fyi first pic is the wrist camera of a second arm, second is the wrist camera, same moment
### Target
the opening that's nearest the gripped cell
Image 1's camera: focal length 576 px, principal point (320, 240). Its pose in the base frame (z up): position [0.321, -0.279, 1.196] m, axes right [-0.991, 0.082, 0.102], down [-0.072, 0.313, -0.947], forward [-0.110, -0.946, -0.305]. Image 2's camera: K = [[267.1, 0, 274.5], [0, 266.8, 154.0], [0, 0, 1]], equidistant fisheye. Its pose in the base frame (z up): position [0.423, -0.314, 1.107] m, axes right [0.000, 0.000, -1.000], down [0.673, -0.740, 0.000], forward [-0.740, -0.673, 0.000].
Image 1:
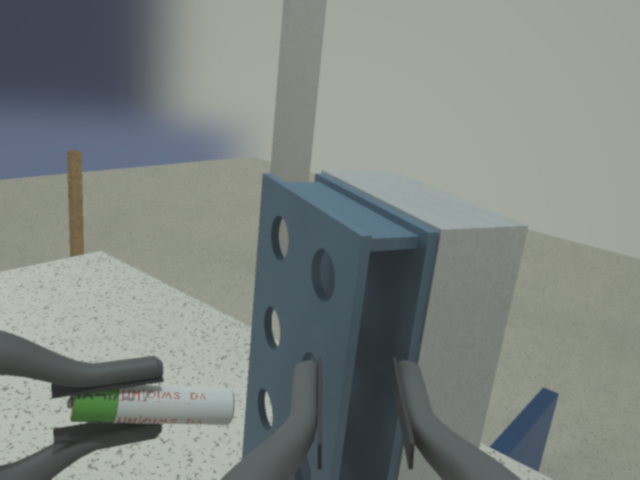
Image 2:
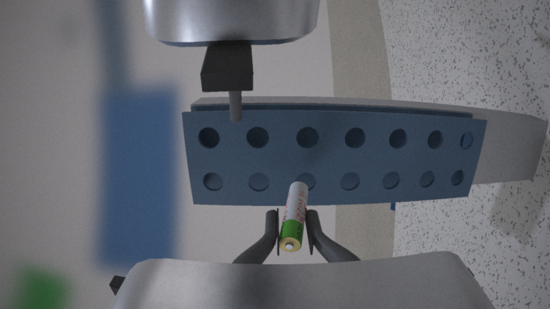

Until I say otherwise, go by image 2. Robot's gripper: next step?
Swing the gripped cell's tail end 10.6° to the right and 3.8° toward the viewer, pivoting on its tip. Shift the gripped cell 4.4 mm to the right and 3.5 mm away from the viewer. Then guide it straight in.
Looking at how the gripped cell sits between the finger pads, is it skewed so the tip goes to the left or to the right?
Right
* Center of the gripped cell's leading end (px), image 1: (230, 406)
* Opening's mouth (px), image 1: (264, 409)
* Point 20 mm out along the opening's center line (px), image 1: (202, 420)
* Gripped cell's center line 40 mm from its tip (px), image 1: (88, 402)
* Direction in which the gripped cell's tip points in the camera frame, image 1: [0.91, 0.15, 0.39]
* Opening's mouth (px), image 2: (305, 182)
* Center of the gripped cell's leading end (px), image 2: (299, 188)
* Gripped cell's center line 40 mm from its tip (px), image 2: (290, 238)
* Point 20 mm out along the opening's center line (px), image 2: (309, 199)
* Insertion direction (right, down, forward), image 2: [0.00, -0.37, 0.93]
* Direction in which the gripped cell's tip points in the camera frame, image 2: [0.17, -0.45, 0.88]
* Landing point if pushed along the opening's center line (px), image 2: (297, 178)
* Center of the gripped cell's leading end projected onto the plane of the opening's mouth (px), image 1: (268, 400)
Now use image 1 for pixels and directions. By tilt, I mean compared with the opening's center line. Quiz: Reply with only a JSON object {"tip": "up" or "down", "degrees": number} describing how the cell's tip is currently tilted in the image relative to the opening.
{"tip": "down", "degrees": 11.2}
